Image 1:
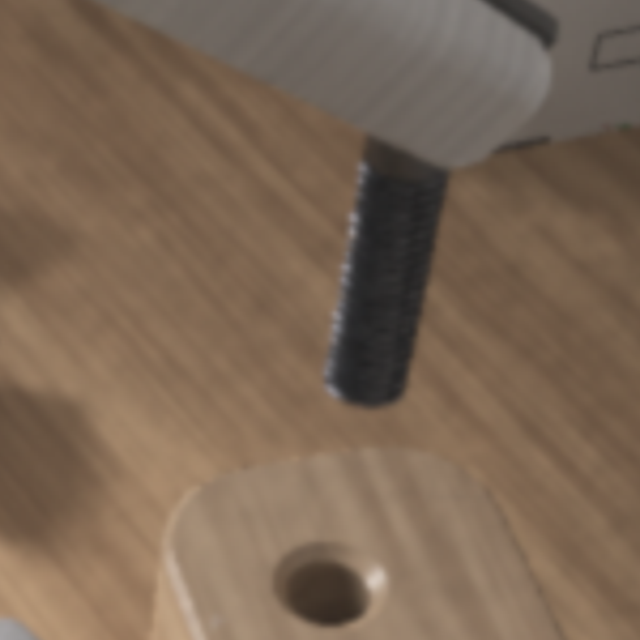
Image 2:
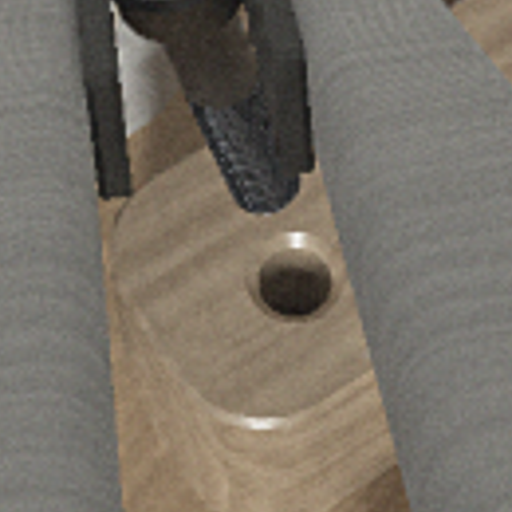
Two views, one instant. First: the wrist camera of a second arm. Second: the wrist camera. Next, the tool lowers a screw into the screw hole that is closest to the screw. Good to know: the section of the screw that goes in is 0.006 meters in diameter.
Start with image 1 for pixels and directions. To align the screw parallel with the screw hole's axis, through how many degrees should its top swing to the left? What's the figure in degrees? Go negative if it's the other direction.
0
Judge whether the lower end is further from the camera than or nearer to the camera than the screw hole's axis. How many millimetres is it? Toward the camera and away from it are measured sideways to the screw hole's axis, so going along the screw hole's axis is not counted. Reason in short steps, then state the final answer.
Image 1: lower end at (364, 385), screw hole at (329, 584)
Image 2: lower end at (265, 182), screw hole at (294, 277)
Let g be the gap along the axis, d the offset away from image 1's camera, and s the offset to the right in image 1
s ≈ -0.2 mm
In image 1 it looks 14.2 mm out along the axis: 0.65 g + 0.76 d = 14.2
In image 2 it looks -2.2 mm across the axis (right is positive): -0.99 d - 0.11 s = -2.2
Solving: g = 19.2 mm, d = 2.2 mm
Answer: 2.2 mm further
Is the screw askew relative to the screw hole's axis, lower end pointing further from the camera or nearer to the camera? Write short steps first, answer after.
Lower end at (364, 385)
10 mm back along its center line: (387, 265)
If it were straight, that would be at (384, 280)
The difference has a component of 17.4 px further from the camera
At about 10.15 px/mm, that's 17.4 / 10.15 = 1.7 mm
Its top leans asin(1.7 / 10) = 10° that way, so its lower end points nearer to the camera
Answer: nearer
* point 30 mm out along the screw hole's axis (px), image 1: (385, 293)
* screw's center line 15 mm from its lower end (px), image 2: (228, 94)
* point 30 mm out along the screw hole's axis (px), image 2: (293, 110)
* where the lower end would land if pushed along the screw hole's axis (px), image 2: (268, 282)
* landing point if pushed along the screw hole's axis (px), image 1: (331, 562)
